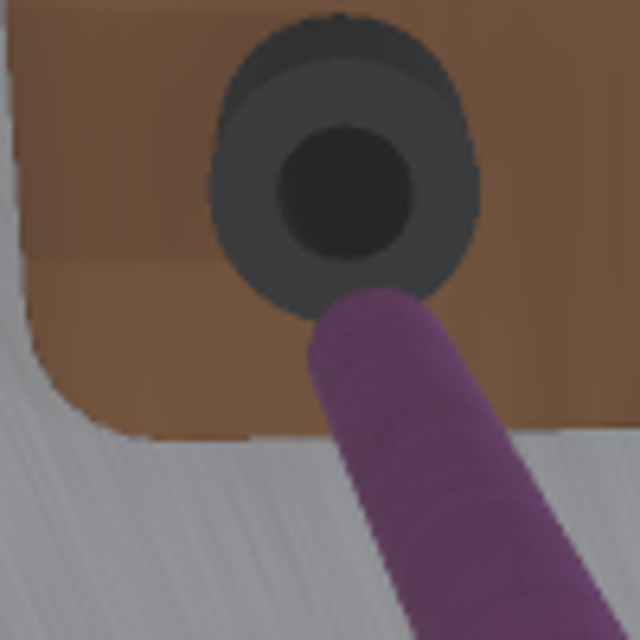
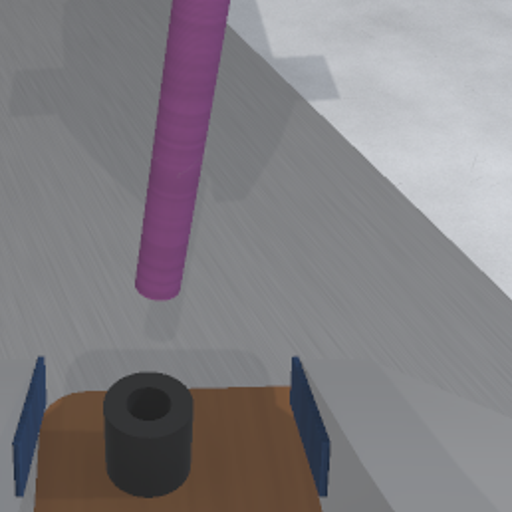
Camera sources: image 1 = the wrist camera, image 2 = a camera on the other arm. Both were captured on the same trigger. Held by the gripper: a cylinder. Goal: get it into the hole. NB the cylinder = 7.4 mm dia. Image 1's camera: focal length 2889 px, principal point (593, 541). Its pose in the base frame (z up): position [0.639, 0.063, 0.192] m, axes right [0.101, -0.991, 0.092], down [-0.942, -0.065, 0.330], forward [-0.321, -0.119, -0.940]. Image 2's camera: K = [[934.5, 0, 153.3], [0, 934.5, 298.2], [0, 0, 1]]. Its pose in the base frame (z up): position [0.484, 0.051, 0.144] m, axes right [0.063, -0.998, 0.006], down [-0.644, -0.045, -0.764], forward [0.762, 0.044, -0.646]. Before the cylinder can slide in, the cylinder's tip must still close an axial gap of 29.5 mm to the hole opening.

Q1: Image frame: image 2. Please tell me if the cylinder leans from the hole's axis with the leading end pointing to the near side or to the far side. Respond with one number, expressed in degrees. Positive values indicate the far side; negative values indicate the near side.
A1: 0
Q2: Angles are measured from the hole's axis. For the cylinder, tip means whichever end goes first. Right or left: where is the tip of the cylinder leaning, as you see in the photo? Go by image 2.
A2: left
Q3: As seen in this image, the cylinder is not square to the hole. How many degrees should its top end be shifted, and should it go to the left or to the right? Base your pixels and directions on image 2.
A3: 6 degrees, to the left
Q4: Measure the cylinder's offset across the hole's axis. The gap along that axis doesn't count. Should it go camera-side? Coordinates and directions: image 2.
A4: No.
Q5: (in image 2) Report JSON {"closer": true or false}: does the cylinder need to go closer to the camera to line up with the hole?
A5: {"closer": false}
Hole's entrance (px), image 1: (345, 193)
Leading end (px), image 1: (378, 358)
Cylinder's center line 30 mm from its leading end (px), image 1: (472, 548)
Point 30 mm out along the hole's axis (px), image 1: (351, 321)
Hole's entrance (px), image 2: (148, 403)
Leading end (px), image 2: (157, 286)
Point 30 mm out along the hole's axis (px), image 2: (148, 275)
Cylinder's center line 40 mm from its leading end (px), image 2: (193, 53)
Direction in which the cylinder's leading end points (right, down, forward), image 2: [-0.12, 0.76, 0.64]
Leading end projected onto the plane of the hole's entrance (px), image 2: (156, 412)
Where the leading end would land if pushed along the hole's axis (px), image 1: (367, 227)
